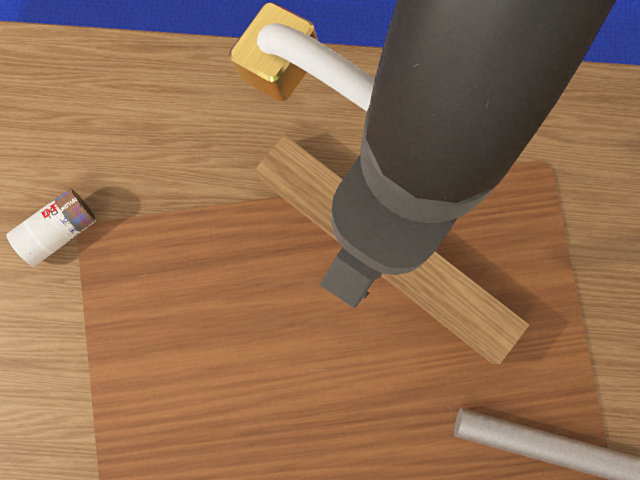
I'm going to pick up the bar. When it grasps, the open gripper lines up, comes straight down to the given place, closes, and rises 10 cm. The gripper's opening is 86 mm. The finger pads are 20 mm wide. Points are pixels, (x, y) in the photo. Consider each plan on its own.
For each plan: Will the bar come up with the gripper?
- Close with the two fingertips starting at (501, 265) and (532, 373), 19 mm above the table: No.
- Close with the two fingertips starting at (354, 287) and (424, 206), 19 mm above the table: Yes.
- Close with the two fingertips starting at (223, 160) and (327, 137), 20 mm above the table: No.
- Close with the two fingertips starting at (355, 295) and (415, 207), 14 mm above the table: Yes.
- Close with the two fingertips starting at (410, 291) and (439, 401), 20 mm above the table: No.
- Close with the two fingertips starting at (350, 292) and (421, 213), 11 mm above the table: Yes.
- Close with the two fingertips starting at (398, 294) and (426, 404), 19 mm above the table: No.
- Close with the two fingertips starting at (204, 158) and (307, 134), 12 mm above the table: No.
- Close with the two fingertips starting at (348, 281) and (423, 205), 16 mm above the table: Yes.
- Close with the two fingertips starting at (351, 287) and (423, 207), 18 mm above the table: Yes.
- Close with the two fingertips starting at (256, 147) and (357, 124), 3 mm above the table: No.
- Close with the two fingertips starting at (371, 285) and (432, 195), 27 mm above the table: No.
